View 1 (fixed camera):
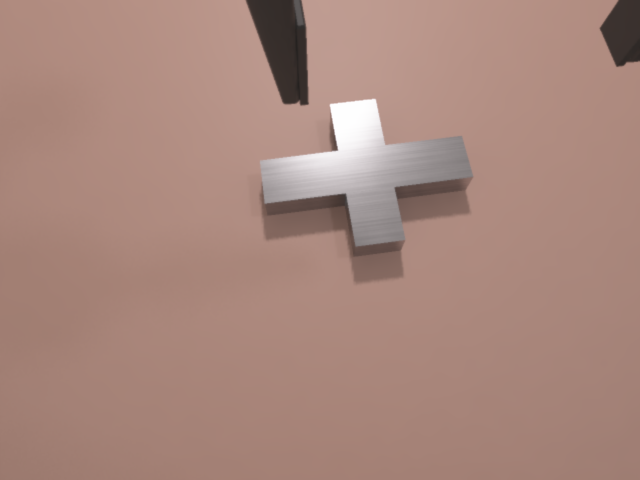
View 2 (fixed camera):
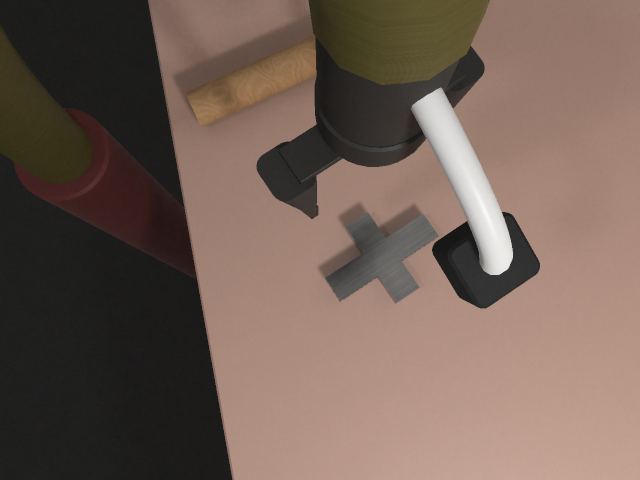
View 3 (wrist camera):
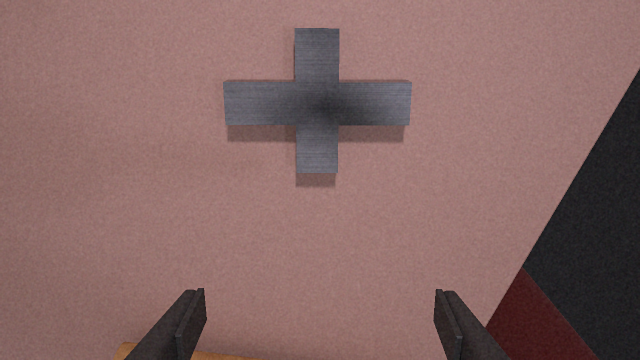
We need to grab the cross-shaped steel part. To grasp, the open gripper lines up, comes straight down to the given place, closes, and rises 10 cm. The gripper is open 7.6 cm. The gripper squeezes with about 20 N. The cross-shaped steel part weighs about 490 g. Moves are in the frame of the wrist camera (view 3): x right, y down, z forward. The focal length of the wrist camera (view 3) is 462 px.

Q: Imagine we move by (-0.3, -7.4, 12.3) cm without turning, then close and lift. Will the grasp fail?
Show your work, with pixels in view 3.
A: Open fingertips: (251, 126) and (377, 125)
Their height above the table: 0.9 cm
Way in: a finger hits the cross-shaped steel part at (246, 125).
Answer: Yes

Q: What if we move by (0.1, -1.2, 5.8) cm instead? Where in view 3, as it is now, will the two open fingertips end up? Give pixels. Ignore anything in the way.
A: (239, 243) and (405, 243)

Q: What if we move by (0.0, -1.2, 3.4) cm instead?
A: (226, 250) and (413, 251)

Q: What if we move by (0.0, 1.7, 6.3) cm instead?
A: (239, 304) and (401, 304)

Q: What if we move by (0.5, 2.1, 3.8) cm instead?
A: (241, 330) and (424, 331)
